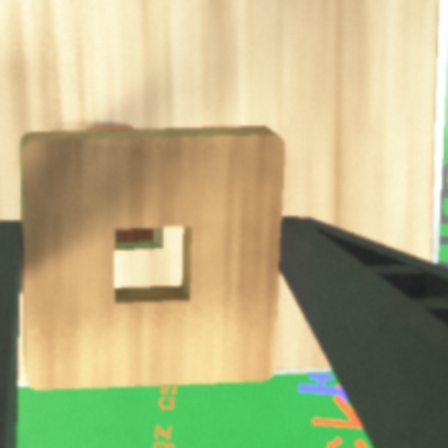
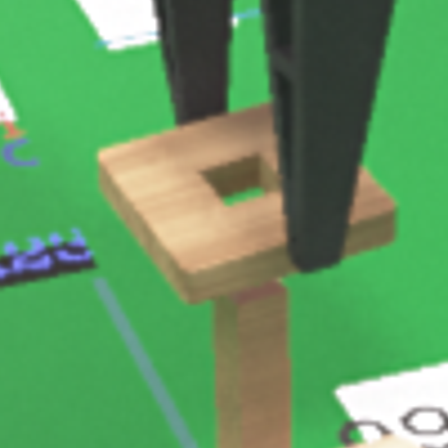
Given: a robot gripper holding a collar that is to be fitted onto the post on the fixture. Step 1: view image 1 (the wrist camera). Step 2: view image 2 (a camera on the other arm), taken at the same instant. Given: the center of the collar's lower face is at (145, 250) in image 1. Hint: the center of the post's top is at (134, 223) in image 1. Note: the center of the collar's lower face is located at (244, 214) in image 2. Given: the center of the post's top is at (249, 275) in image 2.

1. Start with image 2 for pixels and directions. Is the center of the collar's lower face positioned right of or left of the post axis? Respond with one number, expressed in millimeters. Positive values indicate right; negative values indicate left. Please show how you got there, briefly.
Leading end at (244, 214), post at (249, 275)
Gap along the axis ≈ 8.8 mm
Pushed straight on, it lands at (245, 279)
Its miss has a component of 3.5 px left
Scale that way ≈ 8.75 px/mm
Offset = 3.5 / 8.75 = 0.4 mm
Answer: -0.4
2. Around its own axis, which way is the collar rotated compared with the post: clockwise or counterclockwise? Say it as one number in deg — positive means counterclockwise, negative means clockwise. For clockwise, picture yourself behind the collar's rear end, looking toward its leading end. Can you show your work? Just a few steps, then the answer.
Across its leading end, its midline runs from (140, 245) to (345, 183)
Matched to the post, that would run from (142, 248) to (343, 181)
So it's rolled about 2° clockwise
Answer: -2
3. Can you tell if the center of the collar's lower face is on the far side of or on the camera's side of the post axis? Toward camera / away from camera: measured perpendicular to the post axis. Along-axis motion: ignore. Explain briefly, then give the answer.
Image 2: leading end at (244, 214), post at (249, 275)
Image 1: leading end at (145, 250), post at (134, 223)
Let g be the gap along the axis, d the offset away from image 2's camera, and s the offset to the right in image 2
s ≈ -0.4 mm
In image 2 it looks 7.0 mm out along the axis: 0.83 g + 0.55 d = 7.0
In image 1 it looks 3.0 mm out along the axis: 0.25 g - 0.65 d - 0.71 s = 3.0
Solving: g = 8.9 mm, d = -0.7 mm
Answer: camera's side
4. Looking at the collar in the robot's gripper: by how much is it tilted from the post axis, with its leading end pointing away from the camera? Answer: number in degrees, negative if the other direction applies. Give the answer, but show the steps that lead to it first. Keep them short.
If it were straight, the collar would be seen about 58° from end-on
It's seen about 53° from end-on
Its rear end leans 58 - 53 = 5° towards the camera, so its leading end points away from the camera
Answer: +5
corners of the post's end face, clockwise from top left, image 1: (114, 206), (152, 204), (153, 241), (115, 243)
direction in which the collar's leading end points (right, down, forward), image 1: [-0.06, -0.29, 0.96]
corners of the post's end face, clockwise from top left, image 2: (225, 271), (256, 262), (273, 279), (241, 289)
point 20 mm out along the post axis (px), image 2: (245, 126)
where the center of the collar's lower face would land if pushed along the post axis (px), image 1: (138, 229)
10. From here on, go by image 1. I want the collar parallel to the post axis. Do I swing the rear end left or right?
left
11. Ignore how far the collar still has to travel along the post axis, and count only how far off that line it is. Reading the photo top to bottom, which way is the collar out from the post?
Toward the bottom
